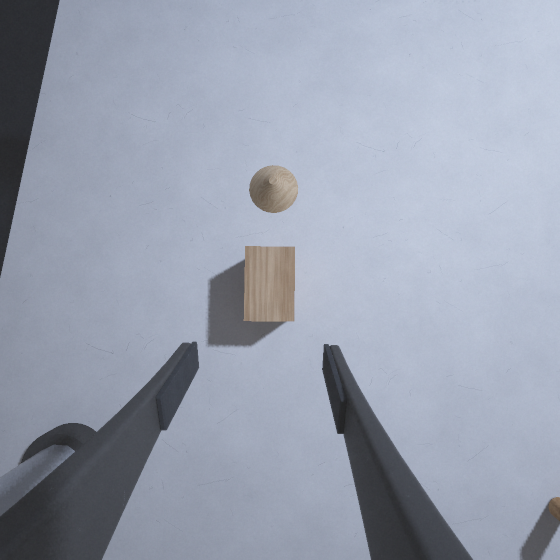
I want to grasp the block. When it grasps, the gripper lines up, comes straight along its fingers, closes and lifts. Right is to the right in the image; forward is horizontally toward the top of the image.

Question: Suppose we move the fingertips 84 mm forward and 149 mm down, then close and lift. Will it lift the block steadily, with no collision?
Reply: Yes
